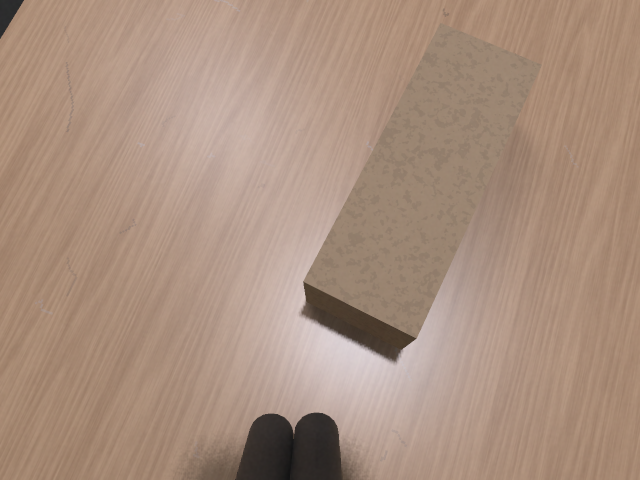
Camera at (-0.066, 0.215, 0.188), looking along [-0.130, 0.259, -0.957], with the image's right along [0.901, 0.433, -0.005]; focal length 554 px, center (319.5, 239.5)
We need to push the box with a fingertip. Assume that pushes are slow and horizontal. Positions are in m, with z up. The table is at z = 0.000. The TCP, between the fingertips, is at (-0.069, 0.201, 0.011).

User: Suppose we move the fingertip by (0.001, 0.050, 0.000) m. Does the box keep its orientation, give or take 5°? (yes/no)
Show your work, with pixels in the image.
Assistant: The push goes from (294, 448) to (364, 301).
In the image, it goes mostly up.
The center of mass is at (420, 186). Projected to the push's height, it's at (418, 192).
The push's line passes through the center of mass.
Pushing up, through the center of mass, slides it with almost no turn.
Answer: yes

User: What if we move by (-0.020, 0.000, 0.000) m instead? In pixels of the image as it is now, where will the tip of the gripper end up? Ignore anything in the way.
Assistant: (234, 417)

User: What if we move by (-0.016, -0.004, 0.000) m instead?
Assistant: (242, 435)

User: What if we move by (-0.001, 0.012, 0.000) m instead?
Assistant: (309, 411)
